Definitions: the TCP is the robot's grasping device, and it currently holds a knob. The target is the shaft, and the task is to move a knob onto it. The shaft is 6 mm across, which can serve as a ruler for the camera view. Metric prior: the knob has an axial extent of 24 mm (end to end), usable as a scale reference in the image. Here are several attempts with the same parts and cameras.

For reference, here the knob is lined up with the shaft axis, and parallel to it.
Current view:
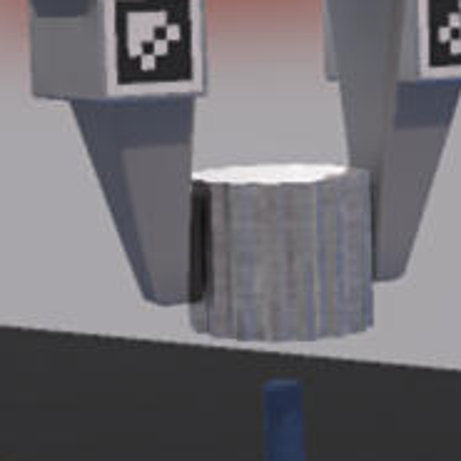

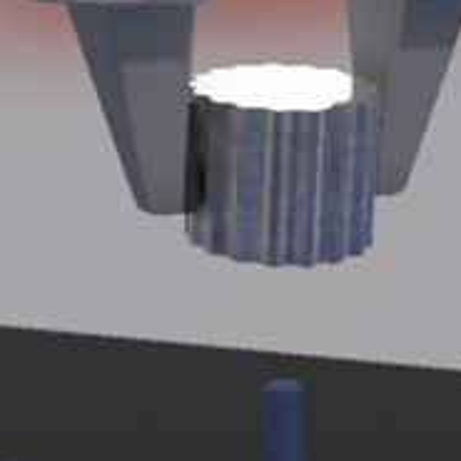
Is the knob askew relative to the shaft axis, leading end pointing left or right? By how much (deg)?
Left, 4.0°

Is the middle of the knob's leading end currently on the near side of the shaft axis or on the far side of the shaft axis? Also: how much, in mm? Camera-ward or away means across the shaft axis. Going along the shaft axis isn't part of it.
Near side, 4 mm

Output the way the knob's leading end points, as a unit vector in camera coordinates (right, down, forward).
[-0.01, 0.97, 0.23]

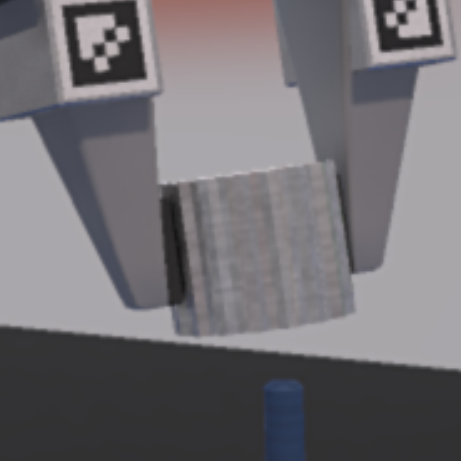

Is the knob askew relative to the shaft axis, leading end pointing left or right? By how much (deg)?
Right, 6.4°

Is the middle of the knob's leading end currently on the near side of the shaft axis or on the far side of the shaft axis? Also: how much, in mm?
Far side, 2 mm

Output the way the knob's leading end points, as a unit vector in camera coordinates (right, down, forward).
[0.14, 0.99, -0.05]

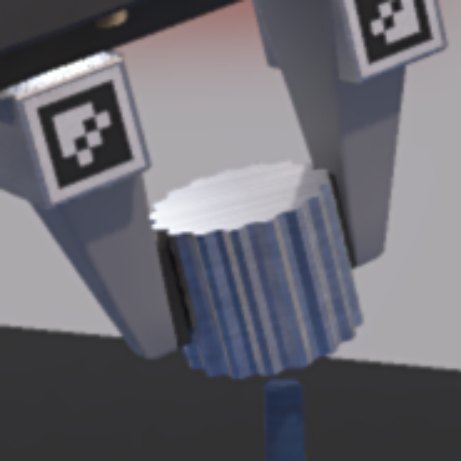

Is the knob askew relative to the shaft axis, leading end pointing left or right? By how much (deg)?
Right, 11.5°

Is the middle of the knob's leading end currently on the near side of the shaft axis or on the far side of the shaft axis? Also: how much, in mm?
Far side, 1 mm

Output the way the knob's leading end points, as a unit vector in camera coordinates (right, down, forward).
[0.26, 0.94, 0.24]

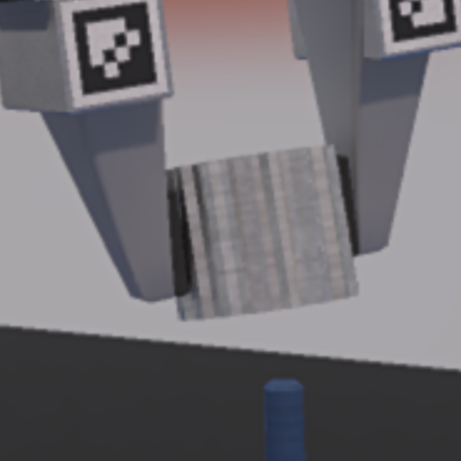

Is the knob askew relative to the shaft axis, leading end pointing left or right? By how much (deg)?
Right, 7.2°

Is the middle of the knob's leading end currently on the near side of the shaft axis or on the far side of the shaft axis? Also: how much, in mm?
Far side, 3 mm

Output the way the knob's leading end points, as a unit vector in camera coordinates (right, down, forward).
[0.15, 0.98, -0.09]

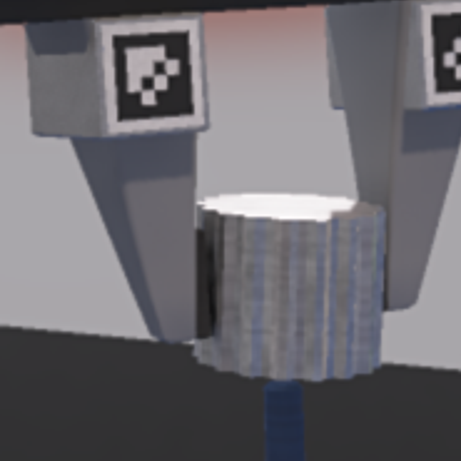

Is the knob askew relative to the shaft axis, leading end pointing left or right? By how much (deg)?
Left, 3.4°

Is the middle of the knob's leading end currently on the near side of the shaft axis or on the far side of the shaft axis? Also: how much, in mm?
Near side, 3 mm

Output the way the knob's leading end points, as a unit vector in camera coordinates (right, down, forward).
[-0.02, 1.00, 0.07]

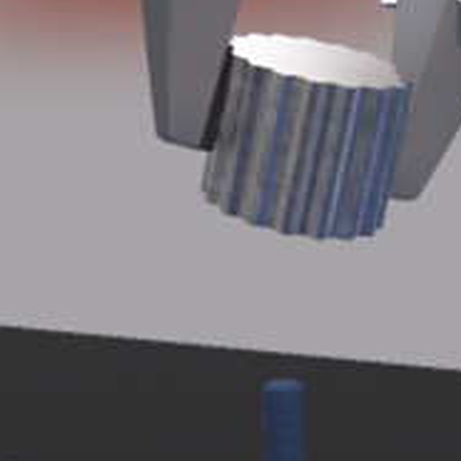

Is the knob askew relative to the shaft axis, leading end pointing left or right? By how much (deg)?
Left, 12.5°

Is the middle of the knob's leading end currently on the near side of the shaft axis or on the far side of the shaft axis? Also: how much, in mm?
0 mm

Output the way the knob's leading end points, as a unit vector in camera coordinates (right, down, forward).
[-0.16, 0.95, 0.26]

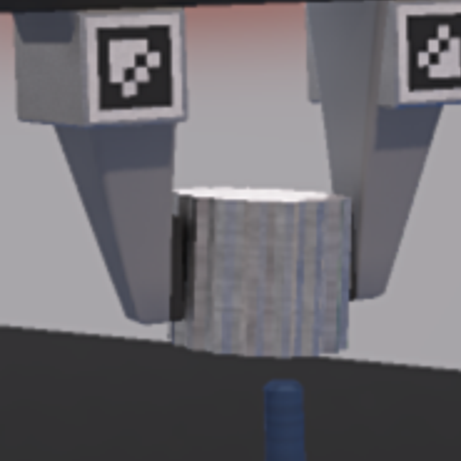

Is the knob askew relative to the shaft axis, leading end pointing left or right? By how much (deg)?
Left, 3.6°

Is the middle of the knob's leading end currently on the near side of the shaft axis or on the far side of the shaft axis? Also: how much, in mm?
Far side, 6 mm

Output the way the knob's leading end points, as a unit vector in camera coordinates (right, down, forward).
[-0.03, 1.00, 0.01]
